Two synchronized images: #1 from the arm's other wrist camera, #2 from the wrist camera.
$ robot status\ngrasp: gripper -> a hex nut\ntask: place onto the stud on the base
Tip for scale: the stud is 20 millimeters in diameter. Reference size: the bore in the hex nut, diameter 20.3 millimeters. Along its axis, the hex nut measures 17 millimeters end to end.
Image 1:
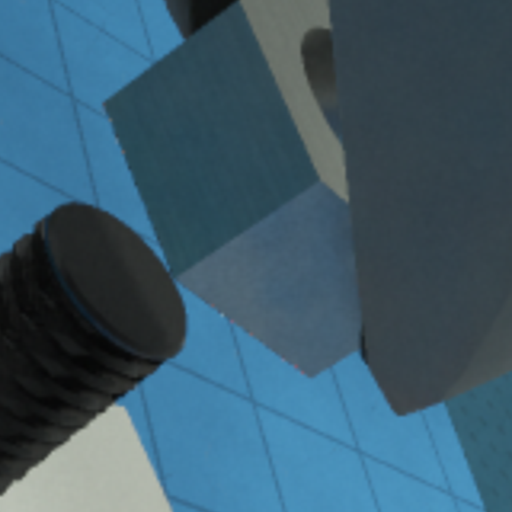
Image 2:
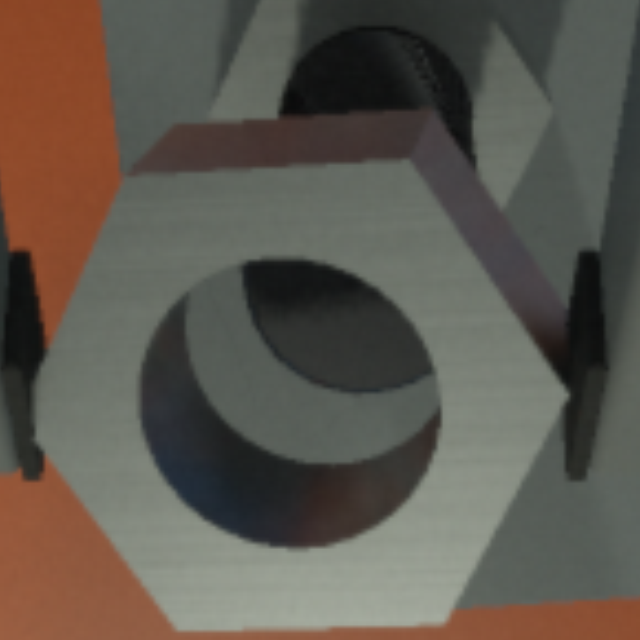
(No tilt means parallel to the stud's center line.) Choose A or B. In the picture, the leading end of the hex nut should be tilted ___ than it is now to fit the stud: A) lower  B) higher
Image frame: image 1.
A
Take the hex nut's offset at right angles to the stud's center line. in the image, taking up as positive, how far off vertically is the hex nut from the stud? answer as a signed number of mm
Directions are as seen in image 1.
-2.3 mm
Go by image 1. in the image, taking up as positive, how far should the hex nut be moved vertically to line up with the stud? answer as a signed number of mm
+2.3 mm
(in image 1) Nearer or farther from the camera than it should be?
nearer
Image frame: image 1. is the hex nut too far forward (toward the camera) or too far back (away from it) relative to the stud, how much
too far forward, 1.4 mm
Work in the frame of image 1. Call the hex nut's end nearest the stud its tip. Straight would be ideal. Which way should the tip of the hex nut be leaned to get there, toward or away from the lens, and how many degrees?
Toward the lens, 3°
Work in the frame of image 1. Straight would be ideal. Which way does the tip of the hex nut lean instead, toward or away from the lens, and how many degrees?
Away from the lens, 3°
